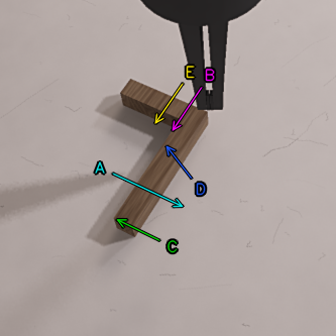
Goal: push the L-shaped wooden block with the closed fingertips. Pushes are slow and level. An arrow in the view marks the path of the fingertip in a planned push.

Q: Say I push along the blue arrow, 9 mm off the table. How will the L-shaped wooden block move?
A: It slides along with almost no turn.
